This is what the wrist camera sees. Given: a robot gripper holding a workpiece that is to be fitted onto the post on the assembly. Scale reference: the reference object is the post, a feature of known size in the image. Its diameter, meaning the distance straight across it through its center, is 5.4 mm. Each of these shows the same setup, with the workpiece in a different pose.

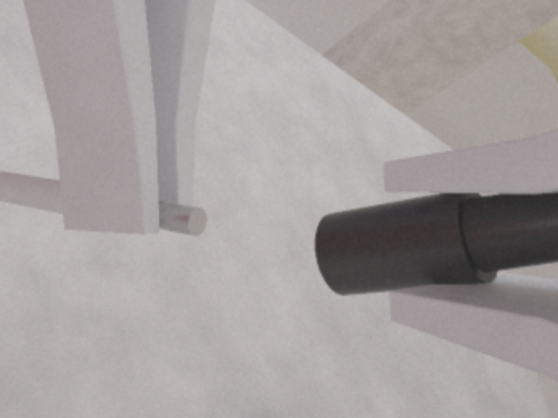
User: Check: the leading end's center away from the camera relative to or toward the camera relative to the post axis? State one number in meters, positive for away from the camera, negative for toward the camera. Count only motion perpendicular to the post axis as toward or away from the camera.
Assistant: 0.001

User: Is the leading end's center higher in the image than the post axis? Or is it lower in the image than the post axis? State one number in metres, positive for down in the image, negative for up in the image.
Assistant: 0.001

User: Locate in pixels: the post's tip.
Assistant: [197, 221]

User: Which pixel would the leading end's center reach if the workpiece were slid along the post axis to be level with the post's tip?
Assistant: [198, 227]

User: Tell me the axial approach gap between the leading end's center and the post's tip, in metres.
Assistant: 0.028 m

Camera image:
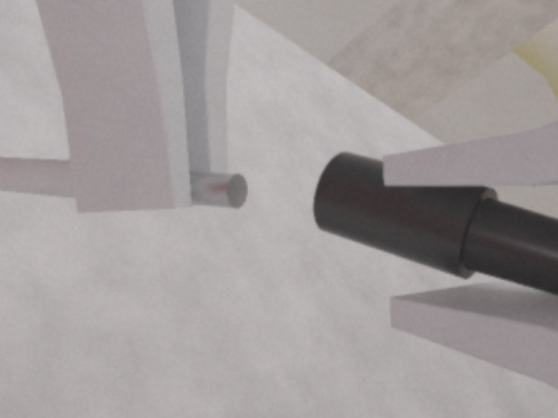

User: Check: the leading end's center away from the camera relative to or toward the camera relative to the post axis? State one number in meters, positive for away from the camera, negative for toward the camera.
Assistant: 0.011

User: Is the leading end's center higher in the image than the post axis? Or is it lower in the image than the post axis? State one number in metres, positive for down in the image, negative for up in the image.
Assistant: -0.001

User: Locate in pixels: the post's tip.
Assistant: [237, 191]

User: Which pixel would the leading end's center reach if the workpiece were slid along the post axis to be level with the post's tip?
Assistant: [277, 187]

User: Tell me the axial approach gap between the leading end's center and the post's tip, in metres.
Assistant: 0.010 m

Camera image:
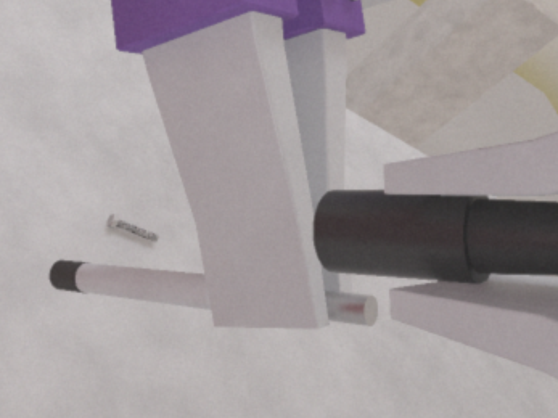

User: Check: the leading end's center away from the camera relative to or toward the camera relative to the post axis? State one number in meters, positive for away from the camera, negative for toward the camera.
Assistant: -0.019

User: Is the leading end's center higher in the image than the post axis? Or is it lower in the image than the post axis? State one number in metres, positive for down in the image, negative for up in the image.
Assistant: -0.012

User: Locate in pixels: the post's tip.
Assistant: [371, 310]

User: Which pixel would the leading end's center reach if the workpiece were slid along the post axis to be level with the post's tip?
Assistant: [319, 230]

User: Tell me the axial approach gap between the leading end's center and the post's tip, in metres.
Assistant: 0.002 m

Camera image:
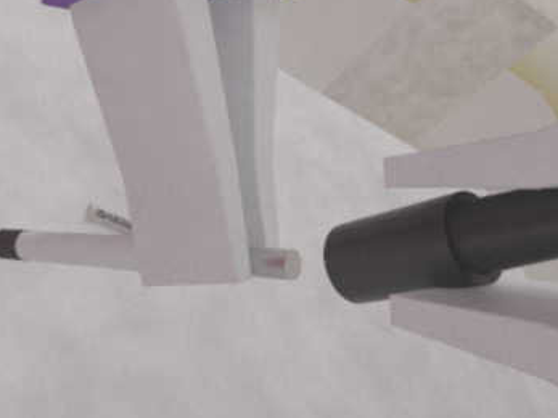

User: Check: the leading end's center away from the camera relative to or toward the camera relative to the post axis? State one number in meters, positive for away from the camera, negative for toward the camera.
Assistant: -0.001

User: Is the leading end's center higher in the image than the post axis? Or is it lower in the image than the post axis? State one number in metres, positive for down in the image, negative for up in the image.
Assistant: -0.001

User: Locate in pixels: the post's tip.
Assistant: [293, 264]

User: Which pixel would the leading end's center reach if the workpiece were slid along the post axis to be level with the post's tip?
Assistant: [289, 259]

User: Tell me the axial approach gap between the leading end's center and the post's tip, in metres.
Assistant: 0.011 m
